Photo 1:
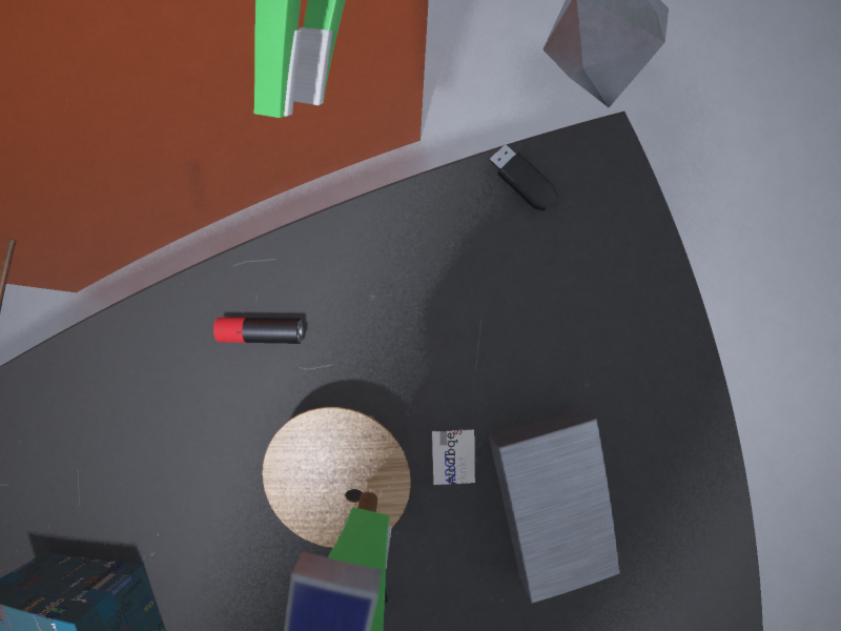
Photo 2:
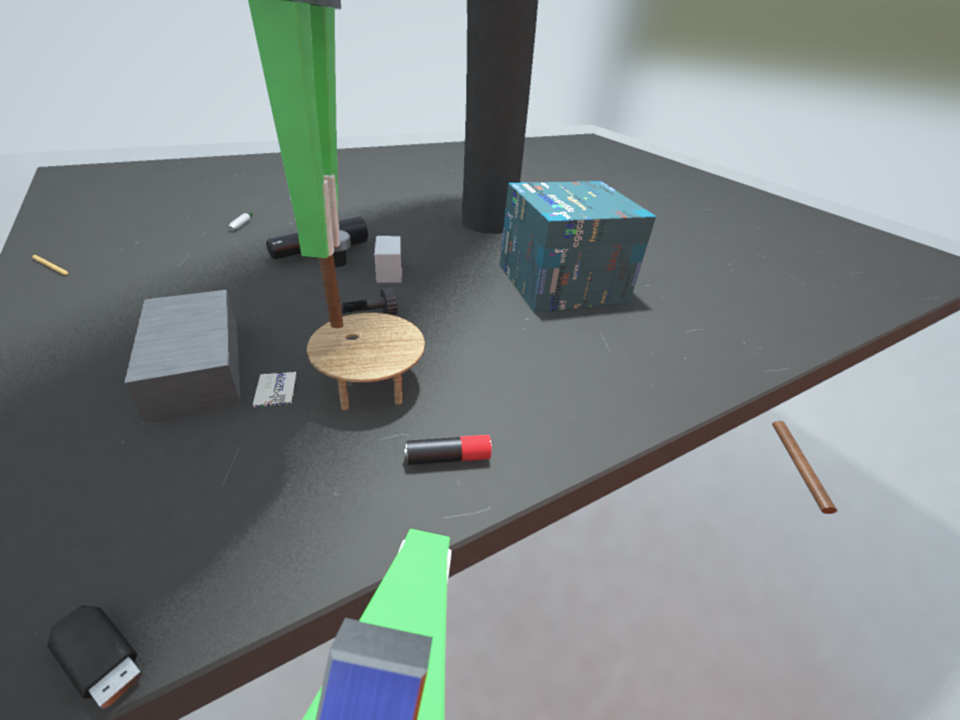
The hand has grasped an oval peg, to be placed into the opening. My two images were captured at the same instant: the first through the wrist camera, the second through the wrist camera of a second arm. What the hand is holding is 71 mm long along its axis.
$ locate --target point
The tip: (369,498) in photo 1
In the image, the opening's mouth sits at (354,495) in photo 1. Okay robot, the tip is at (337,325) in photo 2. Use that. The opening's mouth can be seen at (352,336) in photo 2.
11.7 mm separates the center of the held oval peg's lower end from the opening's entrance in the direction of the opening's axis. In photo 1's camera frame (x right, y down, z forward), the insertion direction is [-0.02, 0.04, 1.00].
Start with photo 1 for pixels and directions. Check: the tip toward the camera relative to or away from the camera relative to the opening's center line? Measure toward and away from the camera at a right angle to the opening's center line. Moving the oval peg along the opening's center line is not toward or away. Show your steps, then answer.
Photo 1: tip at (369,498), opening at (354,495)
Photo 2: tip at (337,325), opening at (352,336)
Let g be the gap along the axis, d the offset away from photo 1's camera, and s the offset to the right in photo 1
s ≈ 7.4 mm
In photo 1 it looks -1.3 mm out along the axis: 0.36 g + 0.93 d - 0.04 s = -1.3
In photo 2 it looks 8.4 mm out along the axis: 0.83 g + 0.52 d + 0.21 s = 8.4
Solving: g = 11.8 mm, d = -5.6 mm
=> Toward
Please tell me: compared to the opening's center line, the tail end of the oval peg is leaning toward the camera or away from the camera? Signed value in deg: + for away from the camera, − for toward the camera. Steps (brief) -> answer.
Tip at (369,498)
10 mm back along its center line: (367,504)
If it were straight, that would be at (367,505)
The difference has a component of 0.8 px toward the camera
At about 1.94 px/mm, that's 0.8 / 1.94 = 0.4 mm
Its tail end leans asin(0.4 / 10) = 2° that way, so its tip points away from the camera
=> -2
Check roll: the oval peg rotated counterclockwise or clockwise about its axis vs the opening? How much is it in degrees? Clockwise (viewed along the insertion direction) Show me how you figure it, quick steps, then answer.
Across its tip, its midline runs from (360,496) to (377,499)
Matched to the opening, that would run from (360,498) to (377,497)
So it's rolled about 15° clockwise
=> 15 degrees clockwise
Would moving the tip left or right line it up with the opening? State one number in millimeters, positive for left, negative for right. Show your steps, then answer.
Tip at (369,498), opening at (354,495)
Gap along the axis ≈ 11.7 mm
Pushed straight in, it lands at (371,490)
Its miss has a component of 14.4 px right
Scale that way ≈ 1.96 px/mm
Offset = 14.4 / 1.96 = 7.3 mm
=> +7.3
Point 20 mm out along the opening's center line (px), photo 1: (349,509)
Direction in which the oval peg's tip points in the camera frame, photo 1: [-0.04, 0.07, 1.00]
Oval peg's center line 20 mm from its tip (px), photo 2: (332,299)
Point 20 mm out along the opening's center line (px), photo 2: (349,312)
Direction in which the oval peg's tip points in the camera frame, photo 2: [-0.05, 0.77, 0.63]
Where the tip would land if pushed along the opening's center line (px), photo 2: (339,340)
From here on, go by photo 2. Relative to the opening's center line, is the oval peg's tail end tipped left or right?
Left
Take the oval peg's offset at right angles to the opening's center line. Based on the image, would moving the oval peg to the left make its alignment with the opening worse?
Yes
